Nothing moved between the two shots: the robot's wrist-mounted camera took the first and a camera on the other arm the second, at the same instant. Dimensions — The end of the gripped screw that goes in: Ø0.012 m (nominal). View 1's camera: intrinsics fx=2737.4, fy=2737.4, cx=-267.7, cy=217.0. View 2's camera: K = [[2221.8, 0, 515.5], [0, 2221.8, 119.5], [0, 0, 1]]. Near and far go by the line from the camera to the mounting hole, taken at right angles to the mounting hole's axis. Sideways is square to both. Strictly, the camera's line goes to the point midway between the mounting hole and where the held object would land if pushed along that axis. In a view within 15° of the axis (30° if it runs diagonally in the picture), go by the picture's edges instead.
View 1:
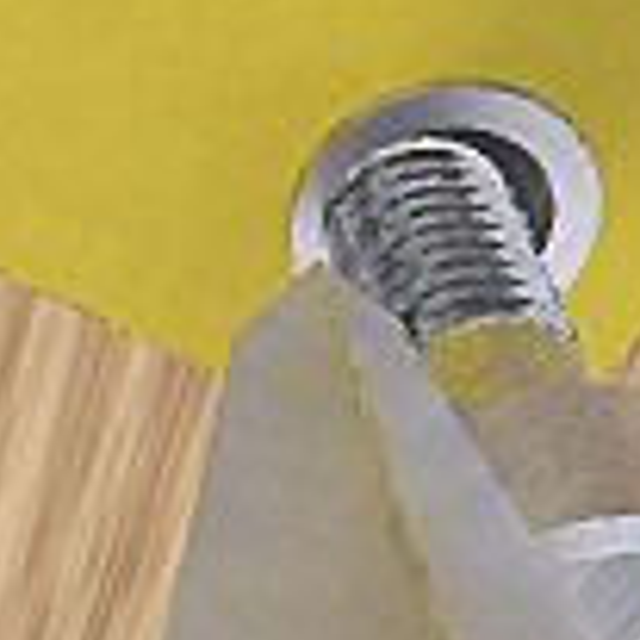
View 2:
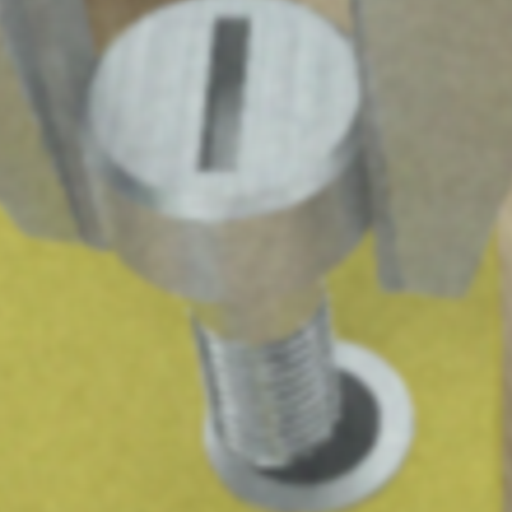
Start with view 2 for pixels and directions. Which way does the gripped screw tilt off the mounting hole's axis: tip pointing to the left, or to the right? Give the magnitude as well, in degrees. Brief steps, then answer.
Tip at [275, 412]
30 mm back along its center line: [244, 211]
If it were straight, that would be at [239, 202]
The difference has a component of 3.3 px to the right
At about 12.44 px/mm, that's 3.3 / 12.44 = 0.3 mm
Its back end leans asin(0.3 / 30) = 1° that way, so its tip points to the left
=> 1° left

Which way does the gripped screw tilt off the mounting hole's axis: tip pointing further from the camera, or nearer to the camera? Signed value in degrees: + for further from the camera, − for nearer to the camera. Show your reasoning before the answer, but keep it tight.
If it were straight, the gripped screw would be seen about 35° from end-on
It's seen about 33° from end-on
Its back end leans 35 - 33 = 2° nearer to the camera, so its tip points further from the camera
=> +2
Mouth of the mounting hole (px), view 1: [445, 223]
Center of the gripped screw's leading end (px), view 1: [414, 215]
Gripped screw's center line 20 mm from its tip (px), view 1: [490, 409]
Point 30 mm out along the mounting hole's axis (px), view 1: [573, 511]
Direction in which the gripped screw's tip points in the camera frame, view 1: [0.00, -0.54, 0.84]
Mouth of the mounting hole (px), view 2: [308, 423]
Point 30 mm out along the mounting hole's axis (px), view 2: [276, 215]
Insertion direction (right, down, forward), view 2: [0.02, 0.67, 0.74]
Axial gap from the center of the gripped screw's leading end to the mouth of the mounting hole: 1.6 mm
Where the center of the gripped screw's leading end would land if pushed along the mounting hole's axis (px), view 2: [277, 422]
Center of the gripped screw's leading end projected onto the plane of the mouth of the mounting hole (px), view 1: [408, 202]

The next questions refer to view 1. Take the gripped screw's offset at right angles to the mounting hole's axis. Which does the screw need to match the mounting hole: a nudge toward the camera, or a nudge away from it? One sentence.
It needs a nudge away from the camera.

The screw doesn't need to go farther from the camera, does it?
Yes, it does.
